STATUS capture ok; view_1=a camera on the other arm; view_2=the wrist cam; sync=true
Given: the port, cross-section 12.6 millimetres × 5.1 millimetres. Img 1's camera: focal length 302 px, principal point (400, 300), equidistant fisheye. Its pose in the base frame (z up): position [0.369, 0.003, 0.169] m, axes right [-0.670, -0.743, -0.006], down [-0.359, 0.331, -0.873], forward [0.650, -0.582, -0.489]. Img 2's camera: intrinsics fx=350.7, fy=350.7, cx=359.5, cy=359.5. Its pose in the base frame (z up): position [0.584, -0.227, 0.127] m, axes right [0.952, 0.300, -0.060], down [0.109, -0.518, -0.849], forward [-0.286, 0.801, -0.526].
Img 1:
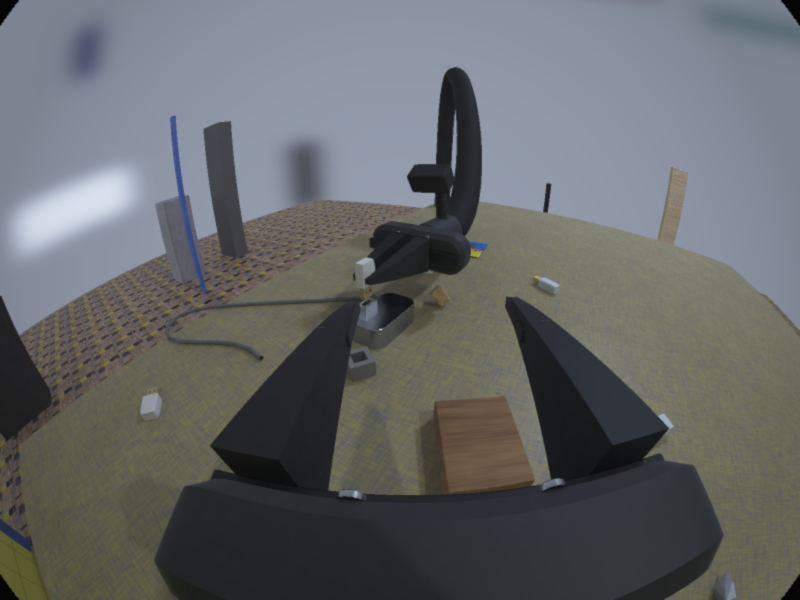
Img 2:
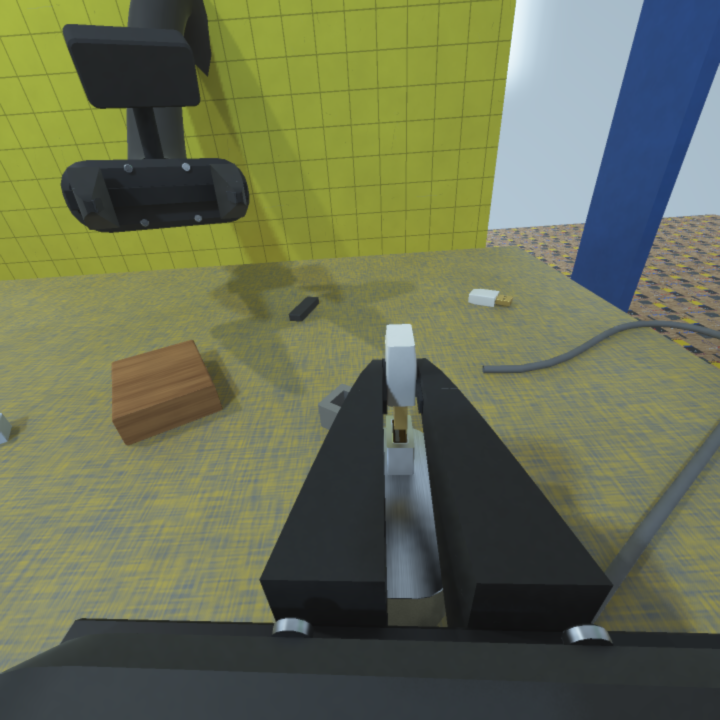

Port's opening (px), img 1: (367, 302)
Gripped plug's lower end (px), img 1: (366, 296)
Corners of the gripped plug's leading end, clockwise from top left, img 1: (360, 298), (368, 293), (372, 294), (364, 300)
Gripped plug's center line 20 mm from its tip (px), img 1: (365, 276)
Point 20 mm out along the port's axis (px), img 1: (365, 282)
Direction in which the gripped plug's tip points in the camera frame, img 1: [0.01, 0.87, 0.49]
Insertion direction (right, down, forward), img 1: [0.01, 0.87, 0.49]
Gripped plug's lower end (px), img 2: (400, 418)
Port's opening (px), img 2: (399, 430)
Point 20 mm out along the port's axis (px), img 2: (399, 387)
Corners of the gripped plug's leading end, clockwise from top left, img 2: (393, 407), (405, 407), (407, 429), (394, 430)
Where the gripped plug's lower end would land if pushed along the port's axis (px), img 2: (400, 430)
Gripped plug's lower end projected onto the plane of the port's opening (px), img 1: (367, 302)

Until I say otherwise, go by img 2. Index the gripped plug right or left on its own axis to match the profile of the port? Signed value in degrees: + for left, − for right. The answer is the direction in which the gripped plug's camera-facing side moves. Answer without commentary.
0
